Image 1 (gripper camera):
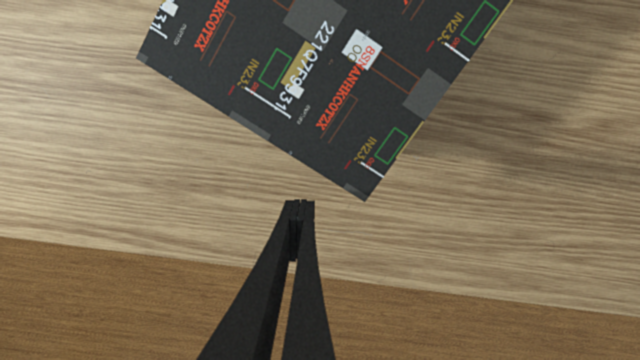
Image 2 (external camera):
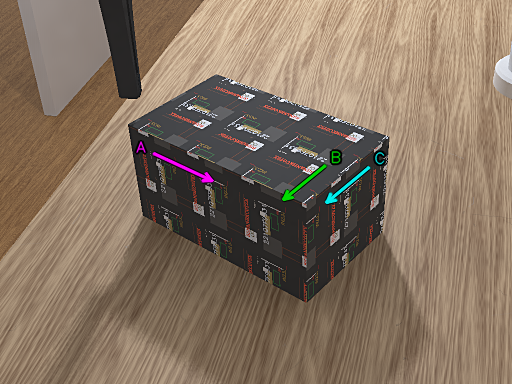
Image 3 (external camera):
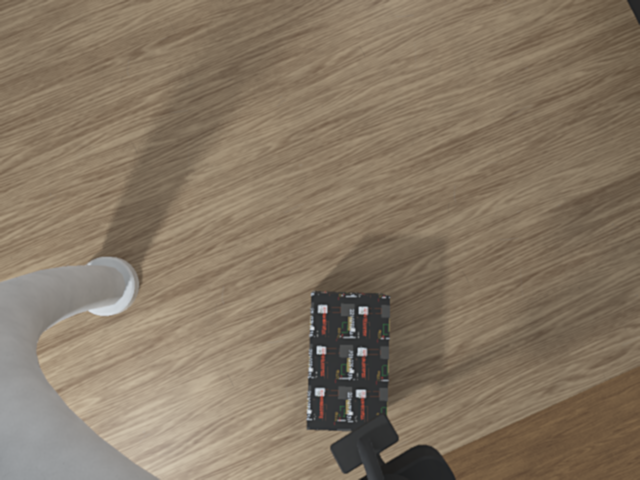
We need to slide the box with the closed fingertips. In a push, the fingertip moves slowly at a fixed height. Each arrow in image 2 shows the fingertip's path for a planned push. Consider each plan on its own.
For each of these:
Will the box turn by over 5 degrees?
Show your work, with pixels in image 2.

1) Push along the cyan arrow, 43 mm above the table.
Center of mass: (257, 178)
Path: (368, 167) to (327, 202)
Looking along the push, its line passes 62 mm left of the center of mass.
Pushing on the left turns it clockwise.
Answer: Yes

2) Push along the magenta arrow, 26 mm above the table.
Center of mass: (257, 178)
Path: (154, 153) to (211, 180)
Looking along the push, its line passes 3 mm right of the center of mass.
That leaves almost no lever to turn it.
Answer: No
